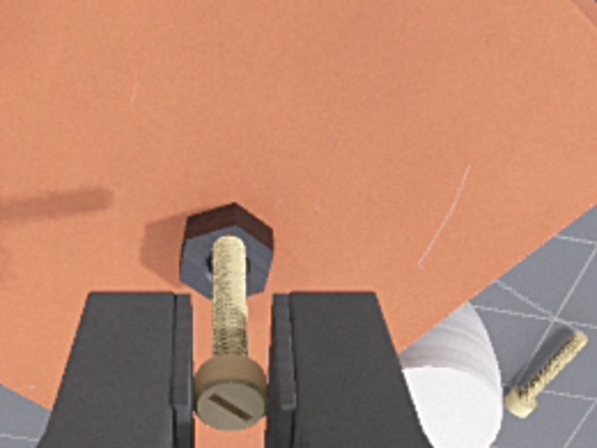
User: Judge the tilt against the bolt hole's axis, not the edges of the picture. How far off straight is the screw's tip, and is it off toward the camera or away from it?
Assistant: 2°, away from the camera

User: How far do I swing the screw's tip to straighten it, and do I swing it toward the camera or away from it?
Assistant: 2°, toward the camera

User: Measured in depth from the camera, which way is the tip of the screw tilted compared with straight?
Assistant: Away from the camera

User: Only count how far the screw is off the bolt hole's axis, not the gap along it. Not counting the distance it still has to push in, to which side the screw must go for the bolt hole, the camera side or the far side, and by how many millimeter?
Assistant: To the far side, 10.6 mm.

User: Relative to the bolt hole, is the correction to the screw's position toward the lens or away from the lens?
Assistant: Away from the lens
